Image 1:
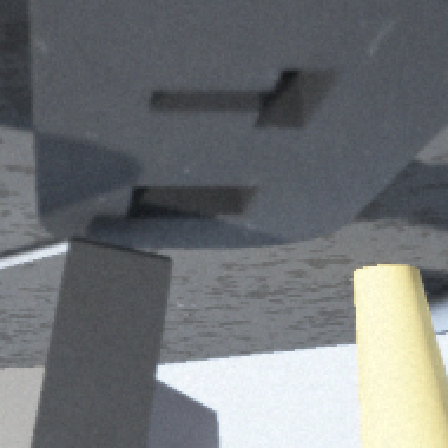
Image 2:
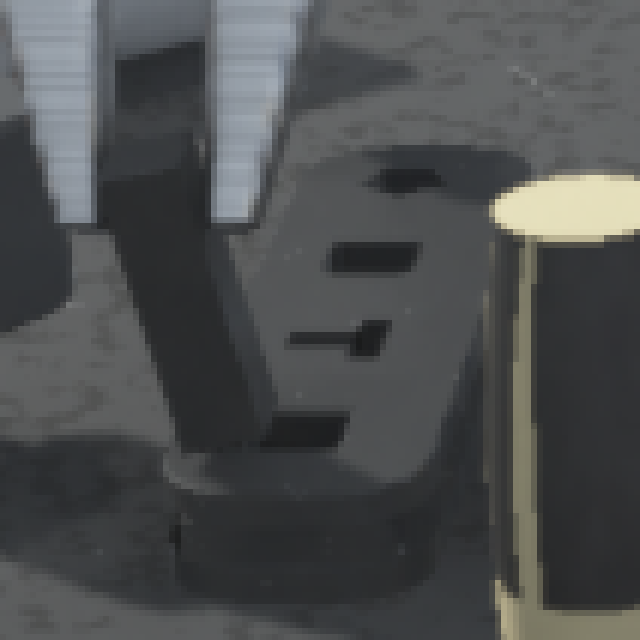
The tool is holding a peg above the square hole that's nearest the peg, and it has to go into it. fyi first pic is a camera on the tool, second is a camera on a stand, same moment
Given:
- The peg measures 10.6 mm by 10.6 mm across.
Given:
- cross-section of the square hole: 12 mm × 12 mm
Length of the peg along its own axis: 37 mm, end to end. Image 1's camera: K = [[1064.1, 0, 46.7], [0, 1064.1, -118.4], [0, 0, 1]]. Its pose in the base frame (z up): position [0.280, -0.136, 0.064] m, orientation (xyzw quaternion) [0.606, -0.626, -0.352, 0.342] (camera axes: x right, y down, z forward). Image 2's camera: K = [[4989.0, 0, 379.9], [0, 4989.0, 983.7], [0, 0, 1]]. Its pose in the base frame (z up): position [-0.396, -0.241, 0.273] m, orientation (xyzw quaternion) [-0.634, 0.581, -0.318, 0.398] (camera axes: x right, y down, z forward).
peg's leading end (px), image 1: (118, 252)
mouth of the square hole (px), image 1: (190, 203)
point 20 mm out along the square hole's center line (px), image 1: (206, 429)
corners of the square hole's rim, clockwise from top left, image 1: (134, 186), (261, 186), (241, 218), (126, 218)
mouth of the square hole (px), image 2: (298, 428)
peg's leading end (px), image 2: (231, 429)
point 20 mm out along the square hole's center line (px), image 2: (287, 276)
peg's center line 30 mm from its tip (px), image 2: (160, 210)
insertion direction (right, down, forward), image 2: [0.06, 0.87, 0.48]
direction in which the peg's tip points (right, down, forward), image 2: [0.27, 0.82, 0.51]
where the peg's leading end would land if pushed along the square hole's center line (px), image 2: (233, 452)
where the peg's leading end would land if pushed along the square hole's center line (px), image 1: (117, 222)
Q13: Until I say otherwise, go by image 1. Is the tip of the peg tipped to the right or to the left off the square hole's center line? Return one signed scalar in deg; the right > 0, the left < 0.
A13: 12
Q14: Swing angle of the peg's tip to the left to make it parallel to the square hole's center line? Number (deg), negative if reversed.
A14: 12
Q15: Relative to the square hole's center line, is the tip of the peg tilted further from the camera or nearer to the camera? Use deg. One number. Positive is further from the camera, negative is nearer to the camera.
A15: -4
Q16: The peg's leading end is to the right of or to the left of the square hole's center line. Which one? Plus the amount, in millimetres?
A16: left, 7.6 mm
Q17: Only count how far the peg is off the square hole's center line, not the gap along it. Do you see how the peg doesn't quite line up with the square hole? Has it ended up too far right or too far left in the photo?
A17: It's ended up too far left.
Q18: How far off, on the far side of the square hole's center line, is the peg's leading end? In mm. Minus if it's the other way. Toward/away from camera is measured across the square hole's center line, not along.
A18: 7.1
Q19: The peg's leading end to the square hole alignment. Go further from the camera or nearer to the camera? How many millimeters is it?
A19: nearer, 7.1 mm
